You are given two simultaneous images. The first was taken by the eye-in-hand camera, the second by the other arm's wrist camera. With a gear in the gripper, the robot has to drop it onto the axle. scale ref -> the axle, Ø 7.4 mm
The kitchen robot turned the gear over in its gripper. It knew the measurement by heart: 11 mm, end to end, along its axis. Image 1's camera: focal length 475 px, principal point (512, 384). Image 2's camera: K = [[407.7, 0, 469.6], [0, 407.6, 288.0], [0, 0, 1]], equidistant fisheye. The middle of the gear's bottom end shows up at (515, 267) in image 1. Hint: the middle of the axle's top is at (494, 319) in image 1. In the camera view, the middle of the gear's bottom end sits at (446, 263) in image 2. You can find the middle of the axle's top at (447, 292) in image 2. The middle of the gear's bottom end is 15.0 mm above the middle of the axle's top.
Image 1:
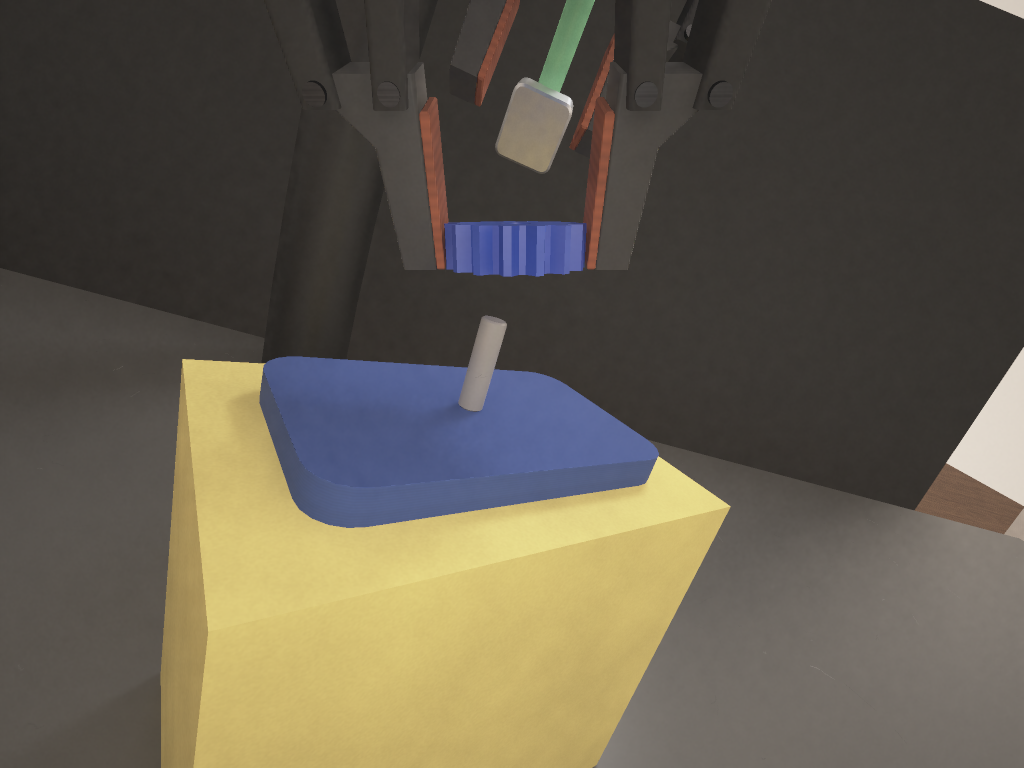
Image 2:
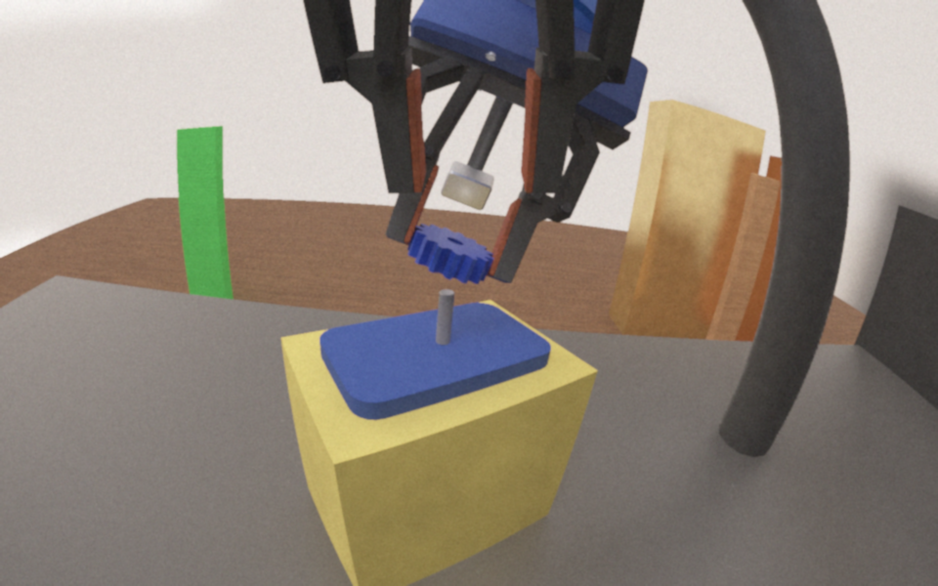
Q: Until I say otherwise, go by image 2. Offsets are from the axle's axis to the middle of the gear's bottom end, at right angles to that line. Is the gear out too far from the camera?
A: No
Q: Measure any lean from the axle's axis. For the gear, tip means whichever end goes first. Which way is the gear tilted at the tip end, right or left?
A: Left
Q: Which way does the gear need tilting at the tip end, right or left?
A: Right
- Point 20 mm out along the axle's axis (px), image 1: (515, 247)
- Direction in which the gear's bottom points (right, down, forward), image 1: [0.00, 0.94, 0.35]
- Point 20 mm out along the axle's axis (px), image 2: (450, 251)
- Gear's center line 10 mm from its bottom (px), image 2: (454, 244)
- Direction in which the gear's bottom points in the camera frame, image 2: [-0.38, 0.86, 0.33]
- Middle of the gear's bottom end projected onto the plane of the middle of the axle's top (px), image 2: (443, 294)
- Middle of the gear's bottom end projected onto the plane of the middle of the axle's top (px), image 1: (500, 319)
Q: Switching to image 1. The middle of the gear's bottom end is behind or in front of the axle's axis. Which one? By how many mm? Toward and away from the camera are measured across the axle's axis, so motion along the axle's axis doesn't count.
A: 2.8 mm behind
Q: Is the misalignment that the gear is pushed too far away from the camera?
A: Yes
